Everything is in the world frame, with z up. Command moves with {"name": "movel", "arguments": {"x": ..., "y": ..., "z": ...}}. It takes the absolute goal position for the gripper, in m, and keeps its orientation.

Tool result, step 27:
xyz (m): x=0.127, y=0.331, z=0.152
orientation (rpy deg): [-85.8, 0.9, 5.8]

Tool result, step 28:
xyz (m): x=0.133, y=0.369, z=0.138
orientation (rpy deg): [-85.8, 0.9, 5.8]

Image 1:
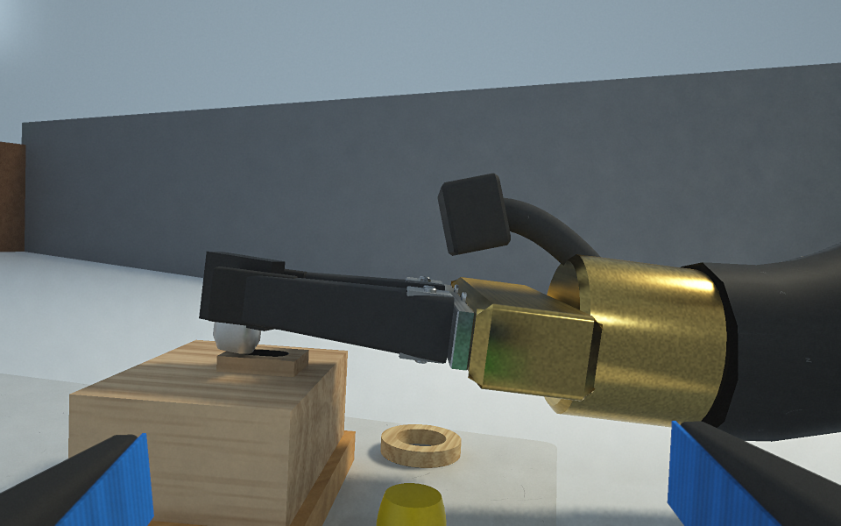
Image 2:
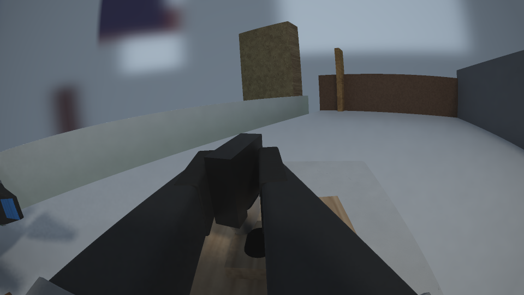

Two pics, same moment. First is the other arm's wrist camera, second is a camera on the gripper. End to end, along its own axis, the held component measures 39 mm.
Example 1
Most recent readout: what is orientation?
[-85.8, 0.9, 5.8]
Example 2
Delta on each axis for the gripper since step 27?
x=0.006, y=0.038, z=-0.014
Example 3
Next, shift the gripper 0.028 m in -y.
{"name": "movel", "arguments": {"x": 0.133, "y": 0.341, "z": 0.138}}
